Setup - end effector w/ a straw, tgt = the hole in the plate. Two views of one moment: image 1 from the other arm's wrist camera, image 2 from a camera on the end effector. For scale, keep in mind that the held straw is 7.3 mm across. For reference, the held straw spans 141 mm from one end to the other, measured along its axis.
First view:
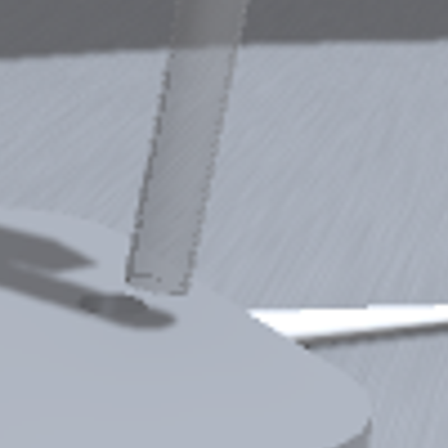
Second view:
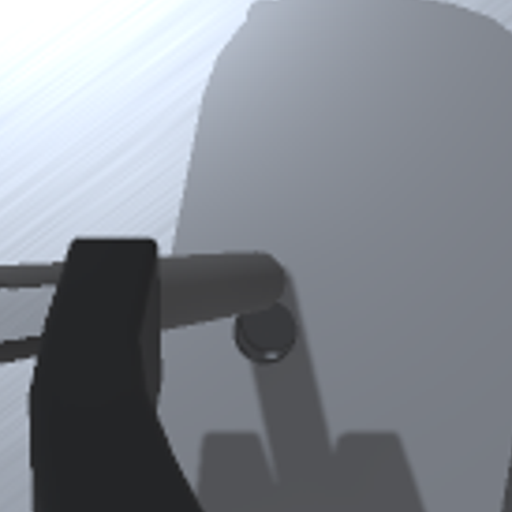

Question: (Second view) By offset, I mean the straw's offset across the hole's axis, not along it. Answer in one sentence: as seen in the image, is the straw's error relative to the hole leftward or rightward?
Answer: Its error is leftward.

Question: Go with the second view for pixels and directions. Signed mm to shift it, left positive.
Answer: -1.0 mm

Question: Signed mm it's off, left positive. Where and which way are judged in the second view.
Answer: 1.0 mm

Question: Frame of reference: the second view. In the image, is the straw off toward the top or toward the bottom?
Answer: Top

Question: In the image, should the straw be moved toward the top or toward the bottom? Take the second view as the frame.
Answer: Bottom

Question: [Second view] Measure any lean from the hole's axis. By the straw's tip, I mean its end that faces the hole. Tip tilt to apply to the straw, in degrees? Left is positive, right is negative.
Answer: +9°

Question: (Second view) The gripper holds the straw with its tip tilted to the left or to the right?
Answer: The tip is tilted to the right.

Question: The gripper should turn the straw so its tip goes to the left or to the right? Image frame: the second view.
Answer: So the tip goes to the left.
